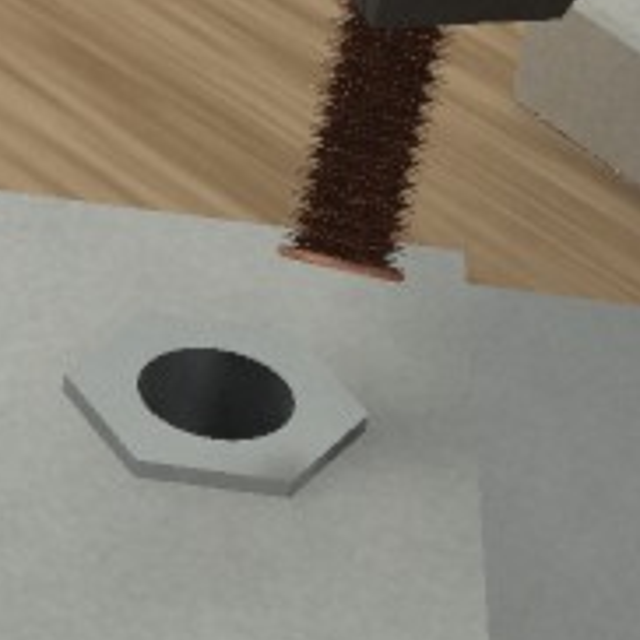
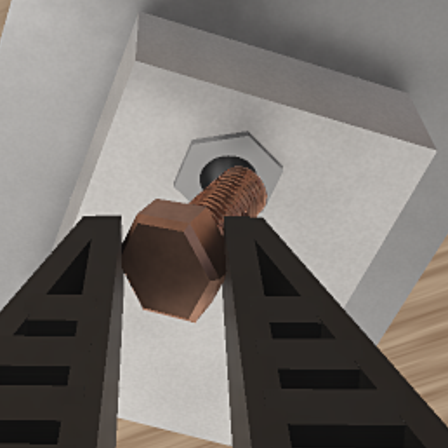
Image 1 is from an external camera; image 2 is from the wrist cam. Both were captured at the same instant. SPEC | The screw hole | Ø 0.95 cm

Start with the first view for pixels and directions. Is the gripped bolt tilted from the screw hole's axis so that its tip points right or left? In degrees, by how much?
left, 2°
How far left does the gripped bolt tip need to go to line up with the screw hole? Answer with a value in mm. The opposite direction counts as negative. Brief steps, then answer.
Tip at [339, 268], screw hole at [216, 393]
Gap along the axis ≈ 9.7 mm
Pushed straight in, it lands at [314, 401]
Its miss has a component of 98.3 px right
Scale that way ≈ 16.89 px/mm
Offset = 98.3 / 16.89 = 5.8 mm
Answer: 5.8
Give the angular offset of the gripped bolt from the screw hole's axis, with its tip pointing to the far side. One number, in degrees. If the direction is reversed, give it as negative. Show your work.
If it were straight, the gripped bolt would be seen about 57° from end-on
It's seen about 89° from end-on
Its rear end leans 89 - 57 = 32° to the far side, so its tip points to the near side
Answer: -32
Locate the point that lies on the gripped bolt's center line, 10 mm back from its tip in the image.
[376, 103]
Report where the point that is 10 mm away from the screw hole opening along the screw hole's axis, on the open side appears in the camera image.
[239, 256]
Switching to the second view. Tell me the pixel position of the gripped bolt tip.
[243, 191]
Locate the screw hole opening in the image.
[228, 179]
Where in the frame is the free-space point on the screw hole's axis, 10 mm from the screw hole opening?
[232, 222]
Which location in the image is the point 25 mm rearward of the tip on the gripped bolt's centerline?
[166, 267]
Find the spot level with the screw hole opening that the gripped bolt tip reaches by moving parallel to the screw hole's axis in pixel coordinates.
[237, 150]
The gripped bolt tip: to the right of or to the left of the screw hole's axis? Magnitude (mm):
right, 2.1 mm
